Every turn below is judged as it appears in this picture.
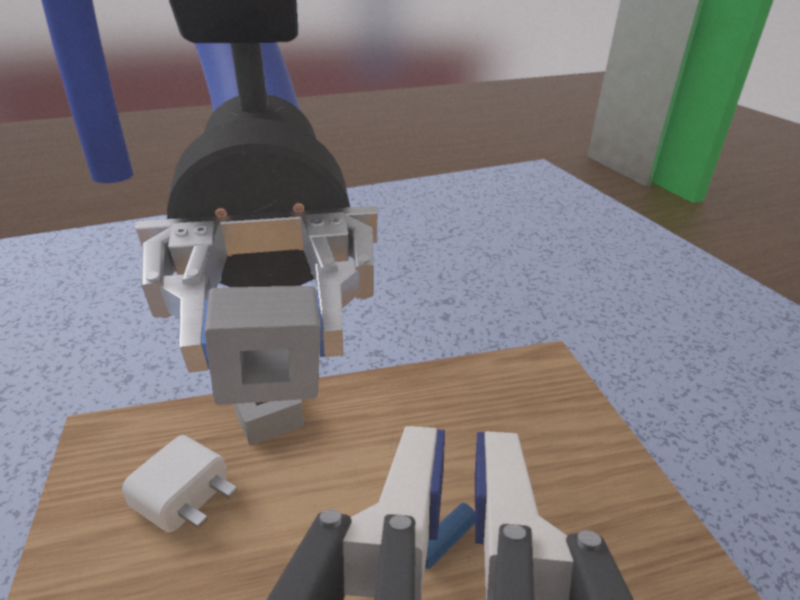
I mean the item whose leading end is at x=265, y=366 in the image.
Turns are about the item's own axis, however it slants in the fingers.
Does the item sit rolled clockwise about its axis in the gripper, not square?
yes
